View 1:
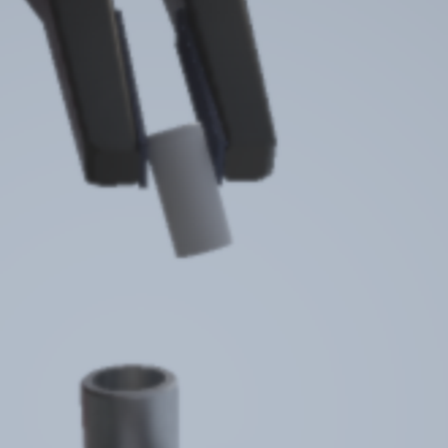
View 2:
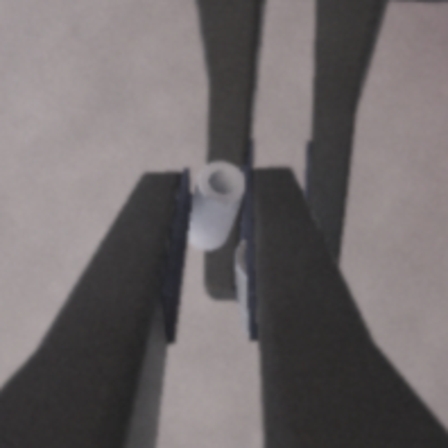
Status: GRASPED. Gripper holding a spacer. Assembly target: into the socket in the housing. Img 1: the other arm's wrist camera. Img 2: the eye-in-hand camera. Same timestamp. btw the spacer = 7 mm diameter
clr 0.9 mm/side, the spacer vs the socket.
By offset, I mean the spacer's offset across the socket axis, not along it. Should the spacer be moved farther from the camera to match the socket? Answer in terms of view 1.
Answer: No

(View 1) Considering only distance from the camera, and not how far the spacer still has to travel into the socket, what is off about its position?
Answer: It is too far from the camera

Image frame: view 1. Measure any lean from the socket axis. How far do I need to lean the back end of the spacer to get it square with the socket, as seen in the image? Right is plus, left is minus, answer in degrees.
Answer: 14.2°

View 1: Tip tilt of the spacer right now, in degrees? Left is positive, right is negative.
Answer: -14.2°

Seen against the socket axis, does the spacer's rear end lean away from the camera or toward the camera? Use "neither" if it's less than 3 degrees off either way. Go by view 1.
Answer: away
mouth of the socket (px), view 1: [128, 378]
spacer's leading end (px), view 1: [204, 249]
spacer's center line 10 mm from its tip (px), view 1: [181, 168]
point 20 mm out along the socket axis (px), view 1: [122, 209]
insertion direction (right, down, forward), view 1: [0.03, 0.93, 0.36]
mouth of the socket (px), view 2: [268, 256]
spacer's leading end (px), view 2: [205, 230]
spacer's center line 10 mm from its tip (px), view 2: [216, 198]
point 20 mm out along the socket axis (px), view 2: [266, 185]
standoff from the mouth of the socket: 14 mm
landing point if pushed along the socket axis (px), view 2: [211, 277]
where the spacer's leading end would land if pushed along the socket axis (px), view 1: [206, 363]

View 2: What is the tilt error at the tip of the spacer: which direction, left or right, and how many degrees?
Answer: Left, 13.1°

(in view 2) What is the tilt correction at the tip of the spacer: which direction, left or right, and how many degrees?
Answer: Right, 13.1°
